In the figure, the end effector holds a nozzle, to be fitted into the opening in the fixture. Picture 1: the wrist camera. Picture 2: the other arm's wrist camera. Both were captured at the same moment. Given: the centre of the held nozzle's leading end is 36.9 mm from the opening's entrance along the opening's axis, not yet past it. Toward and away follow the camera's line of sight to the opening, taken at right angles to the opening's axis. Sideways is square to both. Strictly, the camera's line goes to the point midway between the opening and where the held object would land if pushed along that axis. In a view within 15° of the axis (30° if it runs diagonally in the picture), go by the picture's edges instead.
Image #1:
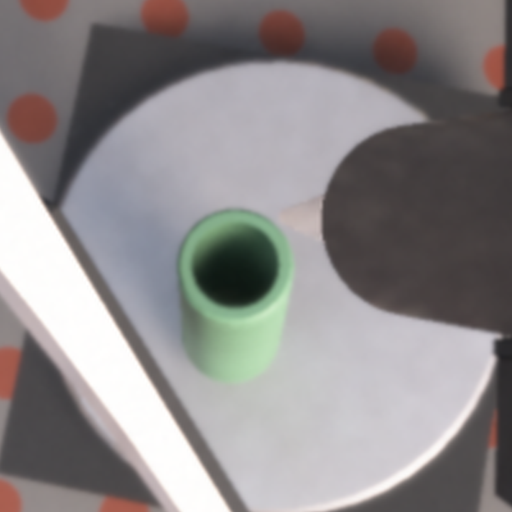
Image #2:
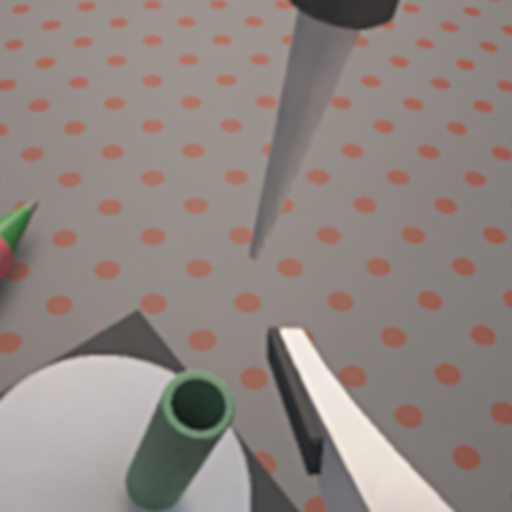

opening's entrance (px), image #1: (235, 264)
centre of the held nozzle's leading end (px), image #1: (287, 216)
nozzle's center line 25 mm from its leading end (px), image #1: (367, 219)
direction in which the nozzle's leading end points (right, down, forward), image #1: [-0.20, 0.03, 0.98]
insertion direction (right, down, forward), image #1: [-0.01, 0.26, 0.97]
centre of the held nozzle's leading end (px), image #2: (254, 255)
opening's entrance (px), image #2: (198, 404)
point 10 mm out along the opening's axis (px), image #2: (212, 379)
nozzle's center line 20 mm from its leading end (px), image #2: (296, 124)
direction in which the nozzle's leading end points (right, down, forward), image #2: [-0.17, 0.68, 0.71]
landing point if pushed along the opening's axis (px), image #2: (194, 373)
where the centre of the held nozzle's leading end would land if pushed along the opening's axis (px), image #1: (273, 299)

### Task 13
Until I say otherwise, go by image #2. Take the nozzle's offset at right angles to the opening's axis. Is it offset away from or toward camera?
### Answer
Away

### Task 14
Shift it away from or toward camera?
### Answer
Toward

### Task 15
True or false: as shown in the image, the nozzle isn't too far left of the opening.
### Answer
False

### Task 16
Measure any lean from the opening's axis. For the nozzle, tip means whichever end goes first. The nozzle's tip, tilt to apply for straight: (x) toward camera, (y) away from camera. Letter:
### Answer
y
